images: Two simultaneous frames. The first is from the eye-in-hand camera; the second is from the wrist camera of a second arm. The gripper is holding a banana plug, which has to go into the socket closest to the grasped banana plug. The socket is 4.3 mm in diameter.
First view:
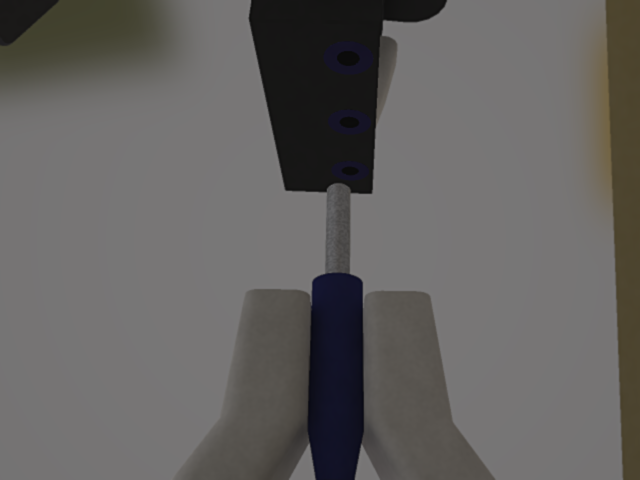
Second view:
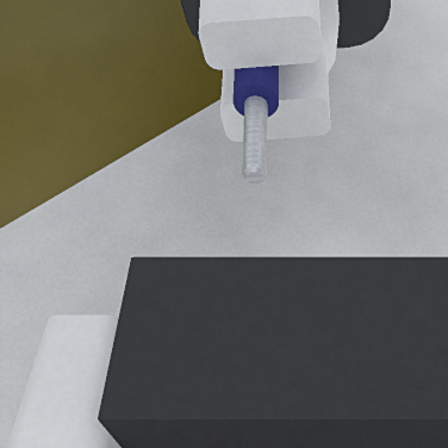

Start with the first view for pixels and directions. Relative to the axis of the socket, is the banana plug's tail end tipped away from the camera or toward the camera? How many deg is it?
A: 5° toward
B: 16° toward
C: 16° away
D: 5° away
A
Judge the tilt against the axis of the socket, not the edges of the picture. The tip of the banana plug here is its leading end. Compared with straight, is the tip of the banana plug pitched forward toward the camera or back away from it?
The tip is pitched back away from the camera.
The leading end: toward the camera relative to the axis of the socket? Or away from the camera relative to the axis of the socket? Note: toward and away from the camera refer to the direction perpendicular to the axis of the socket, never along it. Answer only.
Away
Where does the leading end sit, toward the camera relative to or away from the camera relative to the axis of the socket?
Away
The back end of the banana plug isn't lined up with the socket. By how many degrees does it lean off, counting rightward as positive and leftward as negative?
+3°
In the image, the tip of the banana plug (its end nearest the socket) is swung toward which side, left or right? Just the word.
left
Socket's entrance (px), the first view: (348, 58)
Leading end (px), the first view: (338, 187)
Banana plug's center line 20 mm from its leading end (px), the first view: (337, 295)
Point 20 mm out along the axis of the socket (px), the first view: (342, 150)
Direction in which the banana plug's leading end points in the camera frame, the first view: [0.02, -0.88, 0.48]
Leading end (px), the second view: (254, 178)
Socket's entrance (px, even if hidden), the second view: (229, 321)
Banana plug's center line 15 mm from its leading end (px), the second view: (255, 114)
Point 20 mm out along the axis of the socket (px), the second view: (242, 211)
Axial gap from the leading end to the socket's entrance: 27 mm
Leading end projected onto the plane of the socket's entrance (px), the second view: (238, 320)
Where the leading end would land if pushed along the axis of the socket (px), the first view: (346, 63)
